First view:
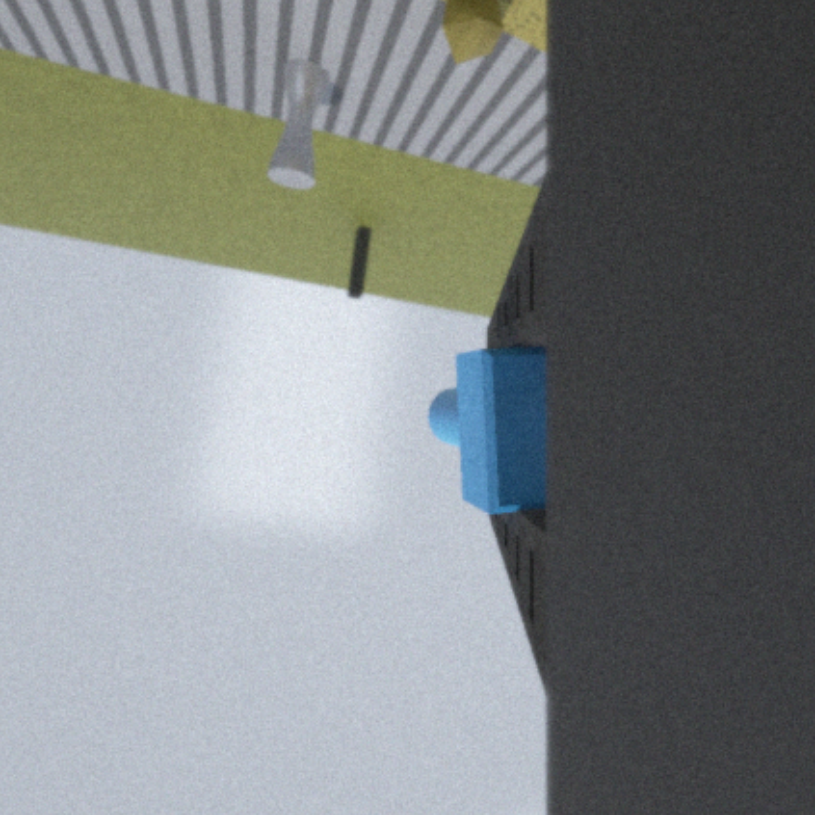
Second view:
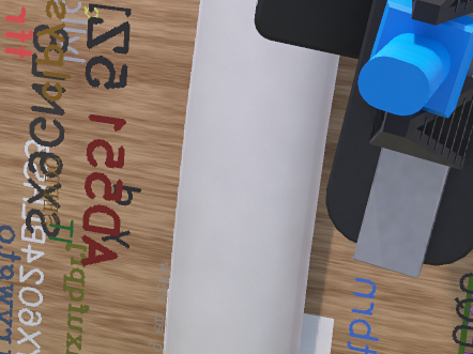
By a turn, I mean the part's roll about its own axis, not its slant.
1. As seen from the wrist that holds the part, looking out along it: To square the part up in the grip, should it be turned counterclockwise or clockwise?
Clockwise
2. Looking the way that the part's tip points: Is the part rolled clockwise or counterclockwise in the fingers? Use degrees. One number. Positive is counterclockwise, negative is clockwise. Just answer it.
3
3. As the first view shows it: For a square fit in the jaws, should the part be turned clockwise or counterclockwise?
Clockwise
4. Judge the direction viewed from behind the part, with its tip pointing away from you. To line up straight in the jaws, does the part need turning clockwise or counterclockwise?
Clockwise
